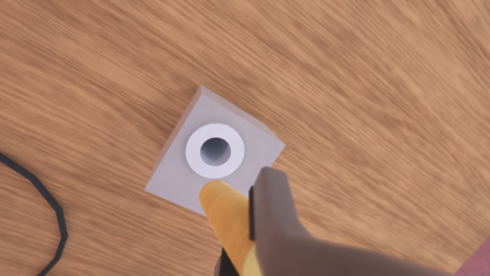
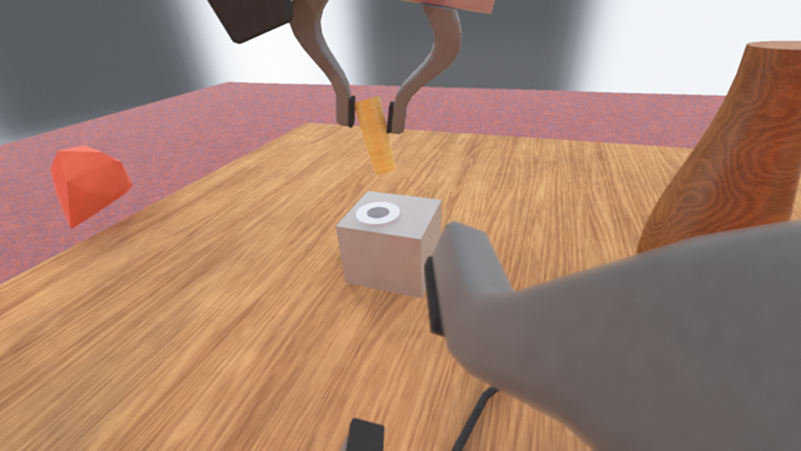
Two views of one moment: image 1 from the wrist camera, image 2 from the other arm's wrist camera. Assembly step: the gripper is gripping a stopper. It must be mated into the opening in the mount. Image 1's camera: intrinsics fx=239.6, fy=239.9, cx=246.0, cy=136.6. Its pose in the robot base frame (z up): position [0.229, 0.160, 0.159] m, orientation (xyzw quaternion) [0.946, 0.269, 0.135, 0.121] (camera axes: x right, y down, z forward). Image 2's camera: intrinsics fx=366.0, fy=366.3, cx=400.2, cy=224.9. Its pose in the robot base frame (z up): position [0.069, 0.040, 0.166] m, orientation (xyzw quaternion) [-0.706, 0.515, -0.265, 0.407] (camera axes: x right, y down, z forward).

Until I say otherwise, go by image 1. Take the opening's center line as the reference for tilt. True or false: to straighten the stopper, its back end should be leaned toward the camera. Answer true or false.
false

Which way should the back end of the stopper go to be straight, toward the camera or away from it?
Away from the camera, by 7.2°.

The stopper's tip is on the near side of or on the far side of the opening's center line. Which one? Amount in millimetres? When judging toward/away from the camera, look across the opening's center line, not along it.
far side, 6 mm

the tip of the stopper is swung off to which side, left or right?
left

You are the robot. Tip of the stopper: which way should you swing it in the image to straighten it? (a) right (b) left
a

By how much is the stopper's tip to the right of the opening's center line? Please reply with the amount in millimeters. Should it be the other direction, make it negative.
-3

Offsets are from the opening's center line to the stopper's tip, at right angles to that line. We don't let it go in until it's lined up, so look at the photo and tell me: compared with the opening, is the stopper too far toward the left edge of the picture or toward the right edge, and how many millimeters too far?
Toward the left edge, 3 mm
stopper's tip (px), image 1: (215, 195)
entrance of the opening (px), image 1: (215, 152)
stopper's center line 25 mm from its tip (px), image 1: (241, 226)
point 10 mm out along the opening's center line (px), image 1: (217, 160)
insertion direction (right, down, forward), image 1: [-0.19, -0.30, 0.93]
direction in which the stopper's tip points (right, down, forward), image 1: [-0.43, -0.13, 0.89]
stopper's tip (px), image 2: (385, 171)
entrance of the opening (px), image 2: (377, 212)
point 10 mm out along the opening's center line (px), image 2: (376, 198)
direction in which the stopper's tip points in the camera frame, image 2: [0.25, 0.91, 0.32]
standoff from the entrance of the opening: 29 mm
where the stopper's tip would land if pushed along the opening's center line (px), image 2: (388, 212)
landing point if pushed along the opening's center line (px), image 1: (211, 165)
